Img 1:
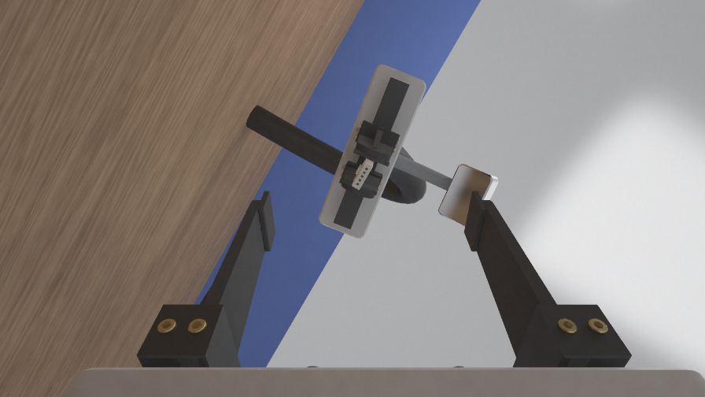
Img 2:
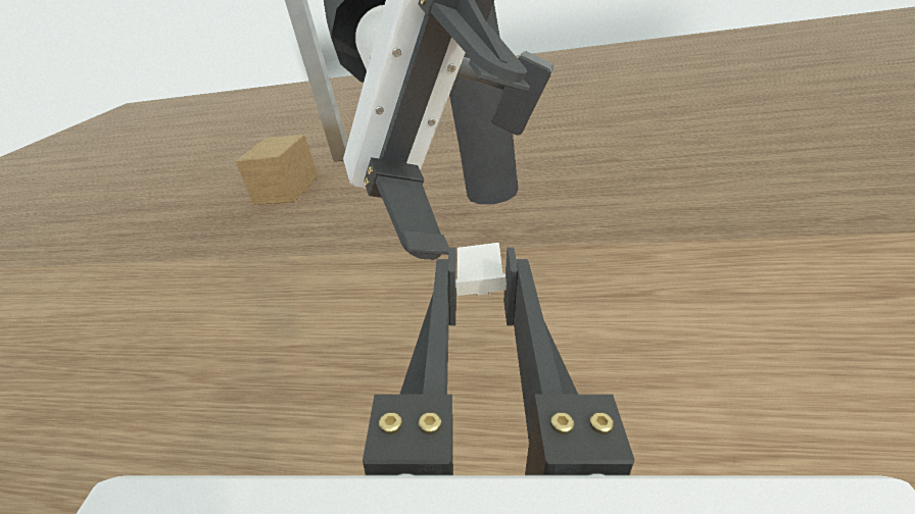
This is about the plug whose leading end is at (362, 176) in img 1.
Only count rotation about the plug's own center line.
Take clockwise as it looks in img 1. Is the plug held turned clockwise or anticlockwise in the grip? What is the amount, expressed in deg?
8.5° clockwise
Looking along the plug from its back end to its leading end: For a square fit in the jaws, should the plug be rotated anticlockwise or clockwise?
Clockwise
